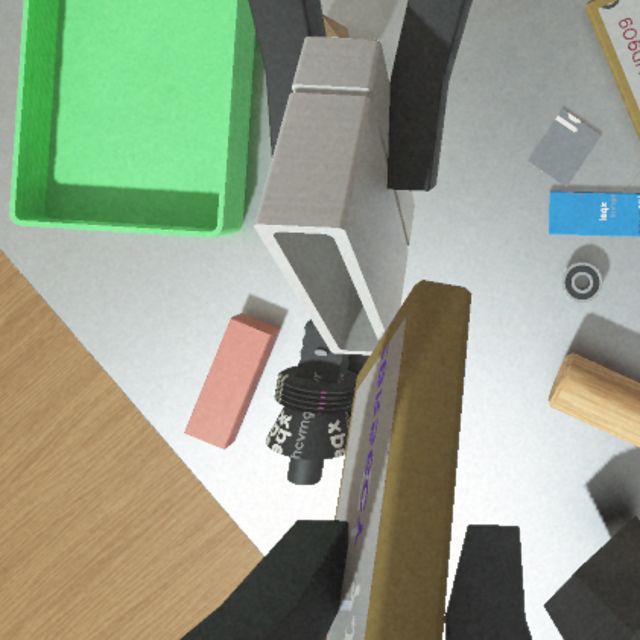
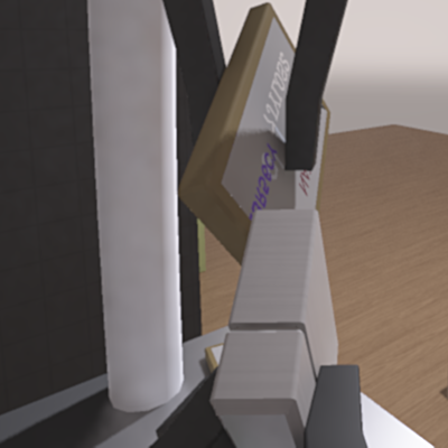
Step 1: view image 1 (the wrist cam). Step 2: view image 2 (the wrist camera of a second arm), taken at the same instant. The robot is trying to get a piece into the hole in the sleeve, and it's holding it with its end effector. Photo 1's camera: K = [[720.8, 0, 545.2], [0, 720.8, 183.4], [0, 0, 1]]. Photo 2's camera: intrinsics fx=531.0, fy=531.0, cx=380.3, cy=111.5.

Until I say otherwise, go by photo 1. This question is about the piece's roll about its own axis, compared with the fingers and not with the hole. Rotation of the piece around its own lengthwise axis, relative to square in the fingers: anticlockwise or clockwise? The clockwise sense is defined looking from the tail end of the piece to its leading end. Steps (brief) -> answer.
Across its leading end, its midline runs from [387, 333] to [425, 339]
Square in the fingers, that would run from [387, 336] to [425, 337]
So it's rolled about 22° clockwise
Answer: Clockwise

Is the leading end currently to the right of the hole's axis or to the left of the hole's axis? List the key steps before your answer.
Leading end at [406, 336], hole at [337, 302]
Gap along the axis ≈ 7.4 mm
Pushed straight in, it lands at [411, 300]
Its miss has a component of 72.8 px to the right
Scale that way ≈ 5.13 px/mm
Offset = 72.8 / 5.13 = 14.2 mm
Answer: Right

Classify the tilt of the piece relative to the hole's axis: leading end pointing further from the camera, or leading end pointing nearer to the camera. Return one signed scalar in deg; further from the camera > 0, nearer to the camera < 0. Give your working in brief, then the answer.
Leading end at [406, 336]
30 mm back along its center line: [384, 506]
If it were straight, that would be at [383, 505]
The difference has a component of 0.4 px further from the camera
At about 0.89 px/mm, that's 0.4 / 0.89 = 0.4 mm
Its tail end leans asin(0.4 / 30) = 1° that way, so its leading end points nearer to the camera
Answer: -1

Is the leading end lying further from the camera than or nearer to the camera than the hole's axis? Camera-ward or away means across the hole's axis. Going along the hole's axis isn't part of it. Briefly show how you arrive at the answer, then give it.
Photo 1: leading end at [406, 336], hole at [337, 302]
Photo 2: leading end at [249, 259], hole at [301, 287]
Let g be the gap along the axis, d the offset away from photo 1's camera, and s the offset to the right in photo 1
s ≈ 14.2 mm
In photo 1 it looks 4.6 mm out along the axis: 0.93 g + 0.36 d - 0.02 s = 4.6
In photo 2 it looks 6.2 mm out along the axis: 0.85 g - 0.48 d - 0.2 s = 6.2
Solving: g = 7.4 mm, d = -5.7 mm
Answer: Nearer

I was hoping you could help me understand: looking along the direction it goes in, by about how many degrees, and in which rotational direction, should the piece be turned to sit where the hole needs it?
19° counterclockwise

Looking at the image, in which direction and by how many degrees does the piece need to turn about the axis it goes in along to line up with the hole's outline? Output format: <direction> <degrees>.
counterclockwise 19

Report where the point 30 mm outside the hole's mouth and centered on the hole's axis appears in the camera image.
[307, 459]

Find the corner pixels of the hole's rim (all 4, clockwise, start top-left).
[270, 231], [332, 234], [383, 352], [340, 350]

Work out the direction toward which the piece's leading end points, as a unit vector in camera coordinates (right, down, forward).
[0.03, -0.86, 0.51]

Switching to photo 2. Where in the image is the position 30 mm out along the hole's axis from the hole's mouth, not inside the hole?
[312, 201]

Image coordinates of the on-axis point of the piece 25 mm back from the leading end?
[264, 191]

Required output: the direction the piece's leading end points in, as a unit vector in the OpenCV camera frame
[0.00, 0.63, -0.78]

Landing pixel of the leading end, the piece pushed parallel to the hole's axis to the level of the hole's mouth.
[243, 283]

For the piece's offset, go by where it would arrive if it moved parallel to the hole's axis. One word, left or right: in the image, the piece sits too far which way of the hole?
left

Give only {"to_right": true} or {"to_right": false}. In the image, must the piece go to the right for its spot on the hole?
{"to_right": true}
